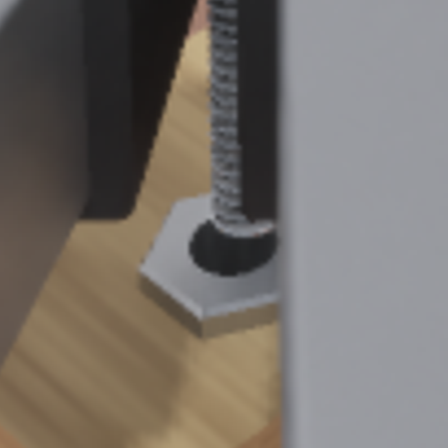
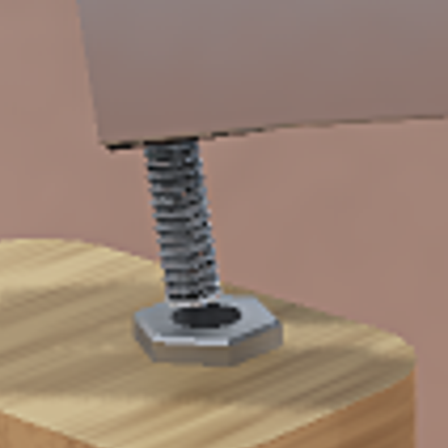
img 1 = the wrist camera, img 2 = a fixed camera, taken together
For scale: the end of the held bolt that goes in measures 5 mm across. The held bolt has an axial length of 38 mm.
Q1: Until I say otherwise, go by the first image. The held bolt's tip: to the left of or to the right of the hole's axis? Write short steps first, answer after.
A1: Leading end at (246, 217), hole at (233, 243)
Gap along the axis ≈ 1.3 mm
Pushed straight in, it lands at (246, 232)
Its miss has a component of 13.4 px to the right
Scale that way ≈ 14.49 px/mm
Offset = 13.4 / 14.49 = 0.9 mm
Final answer: right
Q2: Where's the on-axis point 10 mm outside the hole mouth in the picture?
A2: (230, 128)
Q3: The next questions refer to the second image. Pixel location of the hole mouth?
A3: (206, 315)
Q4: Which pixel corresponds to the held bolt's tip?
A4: (193, 298)
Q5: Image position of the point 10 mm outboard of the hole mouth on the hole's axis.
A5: (204, 203)
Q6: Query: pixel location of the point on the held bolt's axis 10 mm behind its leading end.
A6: (177, 186)
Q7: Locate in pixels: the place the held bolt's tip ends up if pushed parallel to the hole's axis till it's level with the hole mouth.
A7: (194, 312)
